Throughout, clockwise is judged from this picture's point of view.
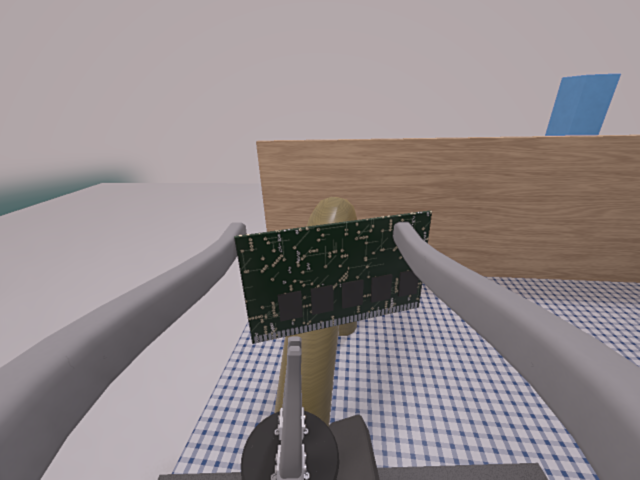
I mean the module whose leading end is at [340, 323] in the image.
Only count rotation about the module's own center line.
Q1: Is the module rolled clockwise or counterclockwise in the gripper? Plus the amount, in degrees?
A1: Counterclockwise, 15.7°
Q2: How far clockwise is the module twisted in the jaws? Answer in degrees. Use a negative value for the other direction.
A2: -15.7
